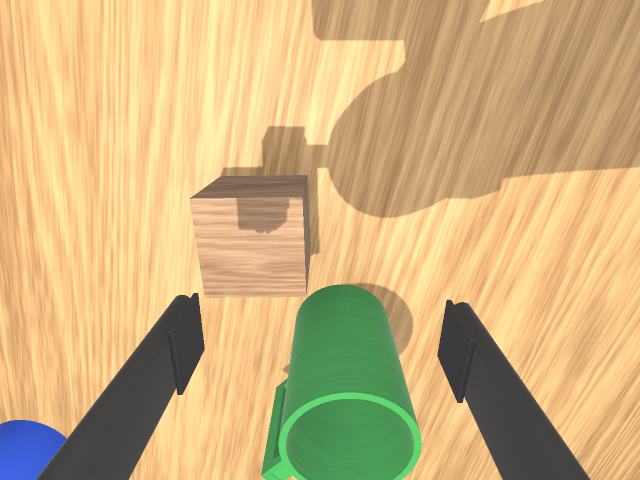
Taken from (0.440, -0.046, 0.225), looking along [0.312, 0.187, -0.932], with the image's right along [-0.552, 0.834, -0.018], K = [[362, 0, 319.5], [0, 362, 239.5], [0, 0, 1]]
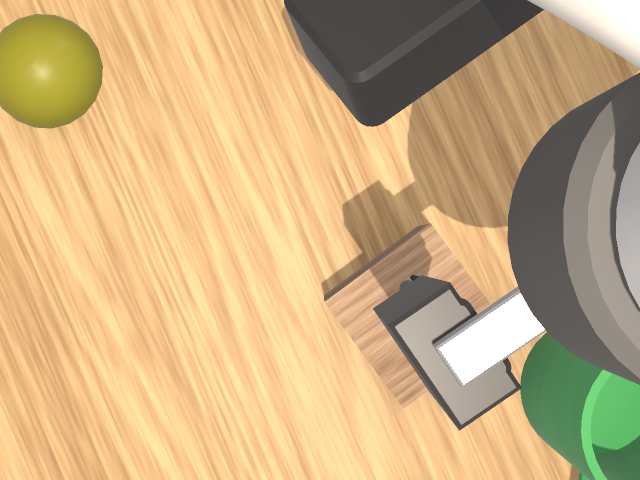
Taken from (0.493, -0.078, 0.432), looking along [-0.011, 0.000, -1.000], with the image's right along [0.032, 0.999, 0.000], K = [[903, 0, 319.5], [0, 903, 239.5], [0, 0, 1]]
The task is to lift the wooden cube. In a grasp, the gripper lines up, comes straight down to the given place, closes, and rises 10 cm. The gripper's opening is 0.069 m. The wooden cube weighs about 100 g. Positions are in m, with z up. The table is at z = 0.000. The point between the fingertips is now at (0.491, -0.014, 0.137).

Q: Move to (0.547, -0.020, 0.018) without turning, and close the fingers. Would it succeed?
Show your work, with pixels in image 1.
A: Open fingertips: (214, 271) and (322, 274)
Their height above the table: 0.018 m
Way in: clear.
The fingers overlap it by 0.038 m from their tips.
Width at the pads: 0.055 m
Once gripped, the pads press on it head-on.
Weight: about 100 g
Center of mass: (260, 231), 0.027 m horizontally from the middle of where it's gripped
The pads can hold that.
Answer: Yes

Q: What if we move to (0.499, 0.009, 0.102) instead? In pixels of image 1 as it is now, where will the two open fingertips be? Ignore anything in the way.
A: (272, 312) and (446, 316)

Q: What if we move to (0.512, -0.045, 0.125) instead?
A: (98, 299) and (312, 305)
